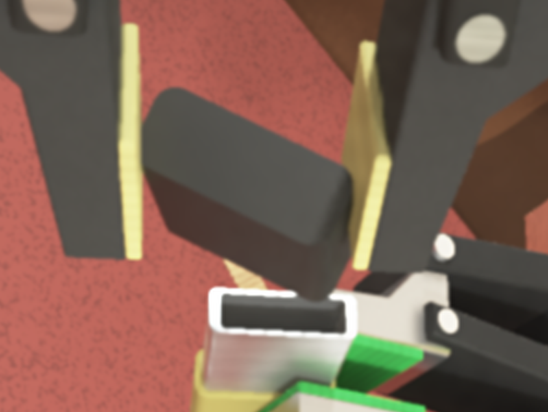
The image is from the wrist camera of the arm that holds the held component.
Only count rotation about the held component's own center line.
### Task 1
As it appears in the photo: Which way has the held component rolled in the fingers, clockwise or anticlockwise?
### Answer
Clockwise
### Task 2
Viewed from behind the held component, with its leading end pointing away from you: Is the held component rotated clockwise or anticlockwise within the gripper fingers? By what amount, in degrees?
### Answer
27° clockwise
